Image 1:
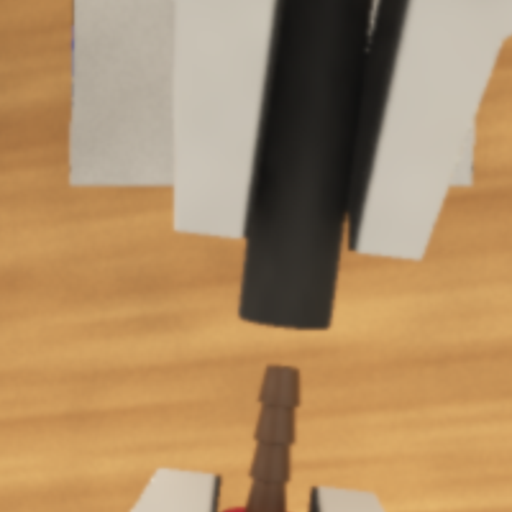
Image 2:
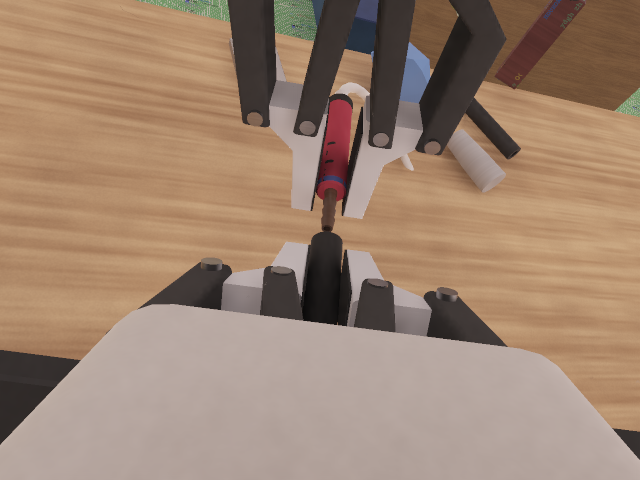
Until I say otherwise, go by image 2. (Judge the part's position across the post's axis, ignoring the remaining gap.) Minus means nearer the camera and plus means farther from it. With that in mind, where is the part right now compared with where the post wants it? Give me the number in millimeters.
+1.0 mm
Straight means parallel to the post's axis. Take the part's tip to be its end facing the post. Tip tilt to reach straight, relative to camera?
3° toward the camera.
